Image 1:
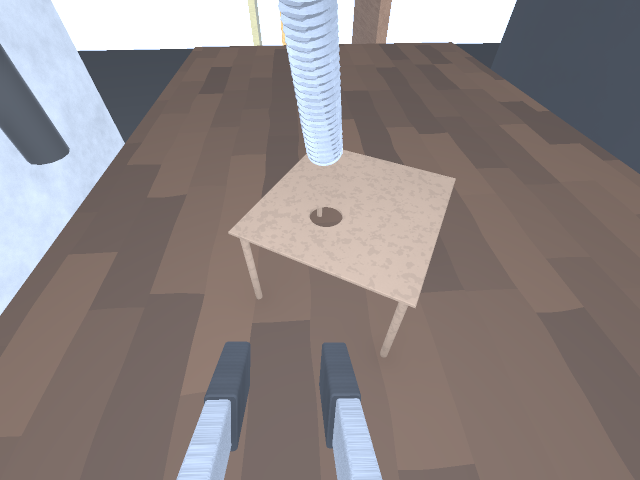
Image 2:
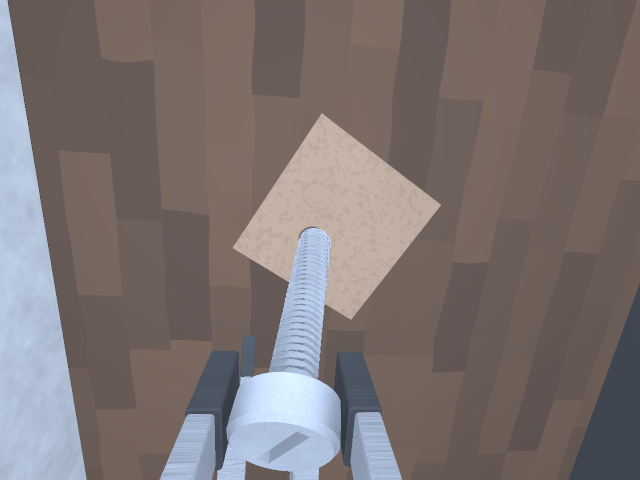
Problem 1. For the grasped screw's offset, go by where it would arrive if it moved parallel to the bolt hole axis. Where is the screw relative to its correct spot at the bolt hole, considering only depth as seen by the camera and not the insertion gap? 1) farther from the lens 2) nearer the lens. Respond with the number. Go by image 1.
1
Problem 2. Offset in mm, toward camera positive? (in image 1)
-10 mm
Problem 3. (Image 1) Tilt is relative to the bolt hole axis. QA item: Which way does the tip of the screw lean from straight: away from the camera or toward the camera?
The tip leans 19.5° away from the camera.
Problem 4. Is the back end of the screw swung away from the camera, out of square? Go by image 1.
No
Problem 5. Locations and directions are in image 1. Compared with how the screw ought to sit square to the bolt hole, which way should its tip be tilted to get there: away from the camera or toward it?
Toward it
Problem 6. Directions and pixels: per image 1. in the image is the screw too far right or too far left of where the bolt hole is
too far left
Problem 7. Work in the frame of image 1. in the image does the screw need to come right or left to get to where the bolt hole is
right
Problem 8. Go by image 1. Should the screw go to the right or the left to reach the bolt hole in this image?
The right
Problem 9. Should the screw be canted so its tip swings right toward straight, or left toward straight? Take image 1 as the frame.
Left
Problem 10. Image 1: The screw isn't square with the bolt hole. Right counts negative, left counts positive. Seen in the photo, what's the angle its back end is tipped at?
4.9°
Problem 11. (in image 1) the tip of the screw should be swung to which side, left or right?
left
